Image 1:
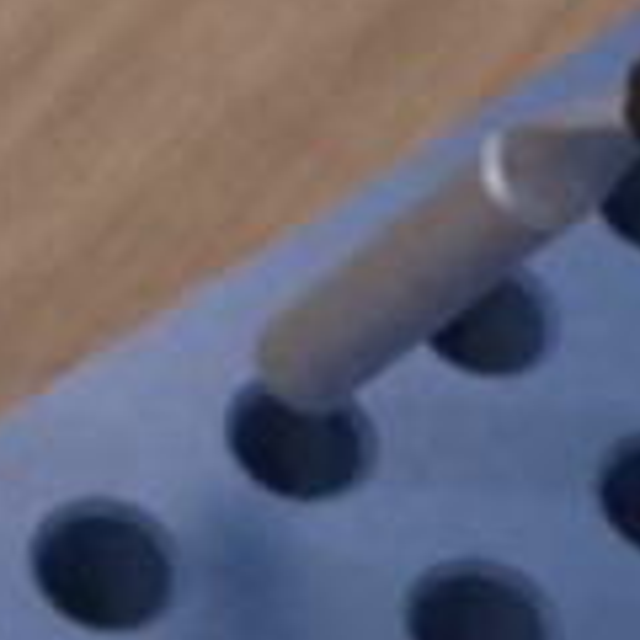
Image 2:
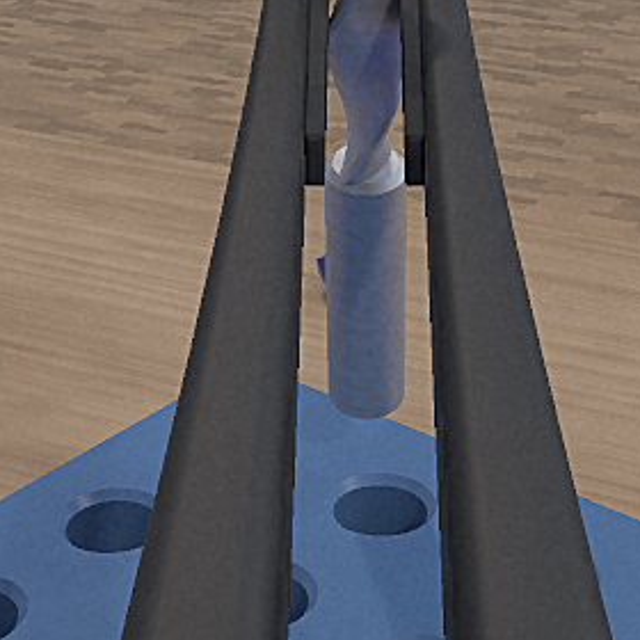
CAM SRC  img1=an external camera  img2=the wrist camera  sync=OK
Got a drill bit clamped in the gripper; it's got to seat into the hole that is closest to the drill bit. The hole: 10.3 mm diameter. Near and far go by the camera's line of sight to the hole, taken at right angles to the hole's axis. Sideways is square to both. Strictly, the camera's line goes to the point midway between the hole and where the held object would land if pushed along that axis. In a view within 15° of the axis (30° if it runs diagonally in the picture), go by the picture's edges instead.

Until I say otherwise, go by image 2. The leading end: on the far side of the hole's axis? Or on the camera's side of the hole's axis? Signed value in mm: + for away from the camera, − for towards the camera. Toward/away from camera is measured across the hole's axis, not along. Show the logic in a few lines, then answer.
Image 2: leading end at [366, 395], hole at [380, 503]
Image 1: leading end at [295, 368], hole at [300, 437]
Let g be the gap along the axis, d the offset away from image 2's camera, and s the offset to the right in image 2
s ≈ -1.6 mm
In image 2 it looks 11.1 mm out along the axis: 0.85 g + 0.53 d = 11.1
In image 1 it looks -2.6 mm across the axis (right is positive): -0.98 d - 0.21 s = -2.6
Solving: g = 11.2 mm, d = 3.0 mm
So: 3.0

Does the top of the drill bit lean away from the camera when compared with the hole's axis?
no
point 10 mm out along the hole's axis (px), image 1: [334, 370]
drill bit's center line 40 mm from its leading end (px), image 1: [607, 119]
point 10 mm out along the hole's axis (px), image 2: [380, 420]
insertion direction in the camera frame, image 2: [0.00, 0.97, 0.22]
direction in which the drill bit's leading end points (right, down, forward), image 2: [0.01, 0.87, 0.49]
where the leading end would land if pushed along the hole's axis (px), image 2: [365, 488]
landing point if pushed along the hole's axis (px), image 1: [259, 443]
